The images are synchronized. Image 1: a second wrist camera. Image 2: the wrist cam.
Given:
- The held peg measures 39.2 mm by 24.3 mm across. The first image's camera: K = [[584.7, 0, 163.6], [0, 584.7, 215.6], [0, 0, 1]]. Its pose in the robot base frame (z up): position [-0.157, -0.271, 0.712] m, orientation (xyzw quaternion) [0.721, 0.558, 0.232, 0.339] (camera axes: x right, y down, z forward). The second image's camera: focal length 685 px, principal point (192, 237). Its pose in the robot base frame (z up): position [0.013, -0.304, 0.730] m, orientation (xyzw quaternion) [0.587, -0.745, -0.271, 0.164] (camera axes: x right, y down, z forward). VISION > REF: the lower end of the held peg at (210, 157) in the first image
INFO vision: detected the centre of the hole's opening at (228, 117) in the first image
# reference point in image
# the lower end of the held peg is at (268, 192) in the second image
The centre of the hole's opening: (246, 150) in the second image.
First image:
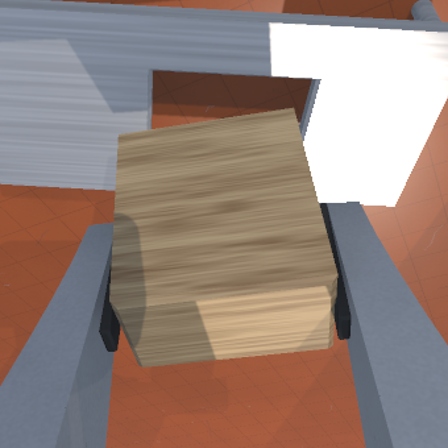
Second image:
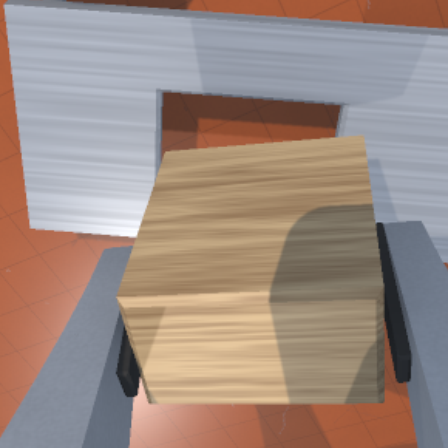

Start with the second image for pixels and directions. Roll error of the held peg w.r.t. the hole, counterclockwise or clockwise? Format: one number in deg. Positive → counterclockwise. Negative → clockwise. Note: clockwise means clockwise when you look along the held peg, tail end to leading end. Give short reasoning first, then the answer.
Across its leading end, its midline runs from (182, 197) to (358, 185)
Matched to the hole, that would run from (181, 182) to (357, 202)
So it's rolled about 12° counterclockwise
Final answer: 12
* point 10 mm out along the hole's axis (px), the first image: (229, 143)
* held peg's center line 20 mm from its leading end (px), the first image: (217, 220)
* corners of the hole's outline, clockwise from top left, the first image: (152, 72), (316, 81), (295, 157), (150, 149)
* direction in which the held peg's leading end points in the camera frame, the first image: [-0.02, -0.75, 0.67]
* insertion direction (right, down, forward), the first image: [0.04, -0.75, 0.66]
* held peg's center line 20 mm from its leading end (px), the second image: (263, 250)
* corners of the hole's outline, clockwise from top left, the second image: (160, 93), (344, 107), (325, 202), (158, 189)
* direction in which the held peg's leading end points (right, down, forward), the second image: [0.14, -0.59, 0.79]
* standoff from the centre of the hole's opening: 15.9 mm
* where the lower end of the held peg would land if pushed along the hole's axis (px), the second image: (267, 154)
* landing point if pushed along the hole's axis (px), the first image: (210, 115)
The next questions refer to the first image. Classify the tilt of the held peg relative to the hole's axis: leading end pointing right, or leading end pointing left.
left
